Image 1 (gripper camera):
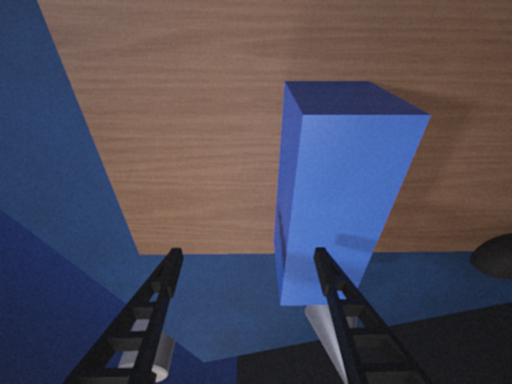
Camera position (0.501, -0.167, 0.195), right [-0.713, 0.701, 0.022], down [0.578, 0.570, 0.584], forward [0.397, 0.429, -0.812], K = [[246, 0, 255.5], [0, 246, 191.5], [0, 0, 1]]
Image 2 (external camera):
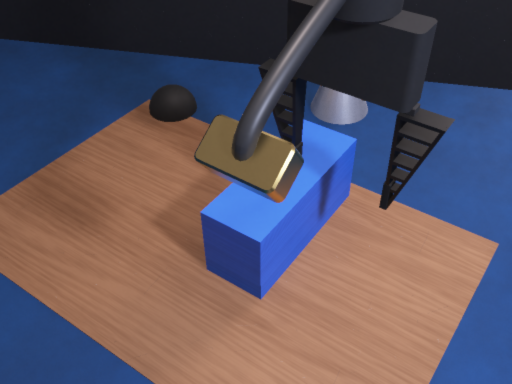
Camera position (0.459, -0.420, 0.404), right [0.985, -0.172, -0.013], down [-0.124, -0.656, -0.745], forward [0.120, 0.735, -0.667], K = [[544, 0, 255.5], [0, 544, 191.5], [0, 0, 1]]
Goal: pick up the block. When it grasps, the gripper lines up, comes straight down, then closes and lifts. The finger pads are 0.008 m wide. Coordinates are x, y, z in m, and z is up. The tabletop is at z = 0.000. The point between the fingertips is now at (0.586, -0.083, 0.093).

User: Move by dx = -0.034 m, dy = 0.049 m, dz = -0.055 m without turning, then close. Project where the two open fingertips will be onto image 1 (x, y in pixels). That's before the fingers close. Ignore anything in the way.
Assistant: (271, 208) and (367, 208)

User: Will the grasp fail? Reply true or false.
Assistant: false

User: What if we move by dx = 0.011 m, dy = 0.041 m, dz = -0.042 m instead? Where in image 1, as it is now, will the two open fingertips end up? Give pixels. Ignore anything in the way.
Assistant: (226, 242) and (321, 242)

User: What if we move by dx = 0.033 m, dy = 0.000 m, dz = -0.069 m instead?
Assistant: (177, 210) and (268, 210)

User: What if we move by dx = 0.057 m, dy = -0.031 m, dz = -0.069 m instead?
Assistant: (132, 206) and (224, 206)

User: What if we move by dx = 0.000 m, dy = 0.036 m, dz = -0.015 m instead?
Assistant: (228, 259) and (338, 259)

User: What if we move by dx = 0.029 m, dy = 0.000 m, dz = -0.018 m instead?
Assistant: (164, 253) and (276, 252)

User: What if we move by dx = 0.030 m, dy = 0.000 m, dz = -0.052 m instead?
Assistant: (175, 221) and (272, 221)

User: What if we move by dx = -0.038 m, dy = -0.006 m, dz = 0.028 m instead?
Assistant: (208, 256) and (385, 255)
